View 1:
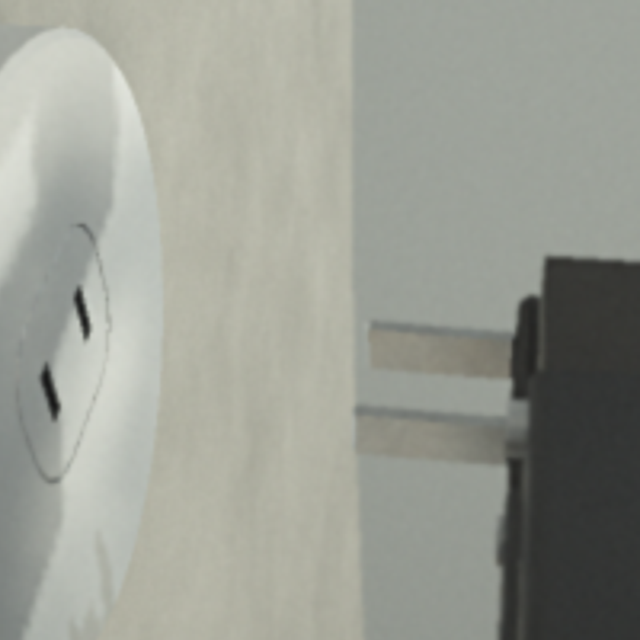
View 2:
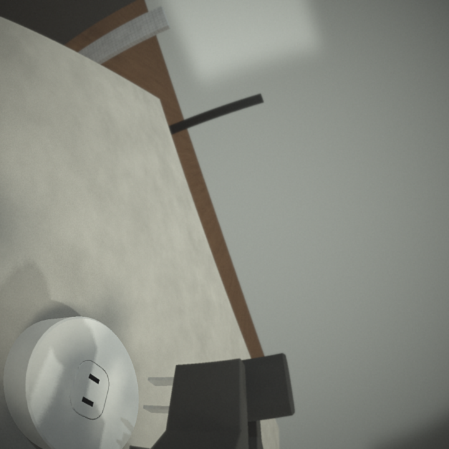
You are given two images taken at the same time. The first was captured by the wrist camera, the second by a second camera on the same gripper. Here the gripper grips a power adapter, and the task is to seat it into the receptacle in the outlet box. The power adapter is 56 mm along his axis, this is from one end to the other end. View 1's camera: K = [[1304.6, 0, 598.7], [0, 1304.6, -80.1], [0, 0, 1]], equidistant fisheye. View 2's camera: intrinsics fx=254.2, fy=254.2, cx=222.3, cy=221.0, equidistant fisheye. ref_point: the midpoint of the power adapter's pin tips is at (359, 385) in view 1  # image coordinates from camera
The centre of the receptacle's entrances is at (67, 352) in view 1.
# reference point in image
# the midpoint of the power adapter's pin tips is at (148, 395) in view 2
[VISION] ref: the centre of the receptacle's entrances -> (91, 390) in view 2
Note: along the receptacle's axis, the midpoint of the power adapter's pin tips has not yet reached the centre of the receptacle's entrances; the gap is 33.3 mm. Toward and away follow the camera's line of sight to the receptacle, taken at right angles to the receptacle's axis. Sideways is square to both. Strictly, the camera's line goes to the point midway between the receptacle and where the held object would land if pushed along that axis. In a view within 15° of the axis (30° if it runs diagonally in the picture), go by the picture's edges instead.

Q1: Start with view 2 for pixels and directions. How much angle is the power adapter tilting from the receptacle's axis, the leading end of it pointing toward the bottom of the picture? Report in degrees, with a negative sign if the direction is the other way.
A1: -1
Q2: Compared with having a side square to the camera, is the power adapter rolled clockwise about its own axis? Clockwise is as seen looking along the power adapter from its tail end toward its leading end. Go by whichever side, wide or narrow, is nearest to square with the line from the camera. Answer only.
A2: Yes
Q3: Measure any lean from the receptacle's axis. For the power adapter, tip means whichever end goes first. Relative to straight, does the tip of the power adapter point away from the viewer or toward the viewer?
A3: toward
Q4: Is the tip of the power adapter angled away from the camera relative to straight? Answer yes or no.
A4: no
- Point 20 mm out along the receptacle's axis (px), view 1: (238, 369)
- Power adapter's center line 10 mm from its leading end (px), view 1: (452, 393)
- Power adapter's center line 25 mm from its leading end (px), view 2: (206, 394)
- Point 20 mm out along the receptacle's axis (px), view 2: (122, 393)
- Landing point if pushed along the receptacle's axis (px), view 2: (92, 391)
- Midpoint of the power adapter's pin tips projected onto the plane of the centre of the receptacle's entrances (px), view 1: (68, 358)
